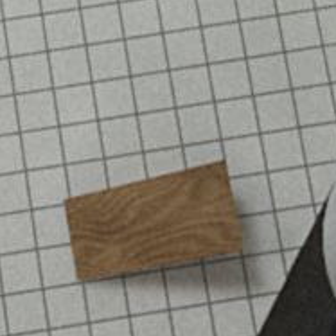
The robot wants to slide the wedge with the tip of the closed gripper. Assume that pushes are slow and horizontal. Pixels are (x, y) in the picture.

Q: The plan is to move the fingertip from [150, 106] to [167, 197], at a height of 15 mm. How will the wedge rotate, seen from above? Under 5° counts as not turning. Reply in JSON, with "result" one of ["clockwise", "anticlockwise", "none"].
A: {"result": "none"}

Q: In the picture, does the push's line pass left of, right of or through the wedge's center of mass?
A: Through it

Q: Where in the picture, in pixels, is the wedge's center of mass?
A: [169, 220]

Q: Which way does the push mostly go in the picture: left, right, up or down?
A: down
